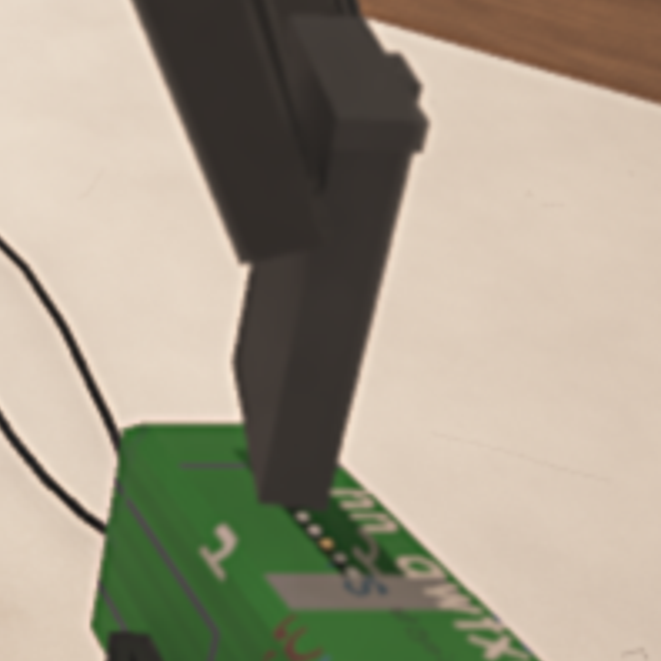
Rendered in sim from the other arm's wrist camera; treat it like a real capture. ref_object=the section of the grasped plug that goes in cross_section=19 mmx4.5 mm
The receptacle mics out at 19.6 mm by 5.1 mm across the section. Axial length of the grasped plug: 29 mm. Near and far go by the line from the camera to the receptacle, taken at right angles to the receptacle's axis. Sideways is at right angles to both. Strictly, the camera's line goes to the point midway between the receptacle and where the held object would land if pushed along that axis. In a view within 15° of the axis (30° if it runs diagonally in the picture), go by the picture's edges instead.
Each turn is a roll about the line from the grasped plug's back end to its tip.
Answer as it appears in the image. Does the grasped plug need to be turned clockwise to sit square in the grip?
yes
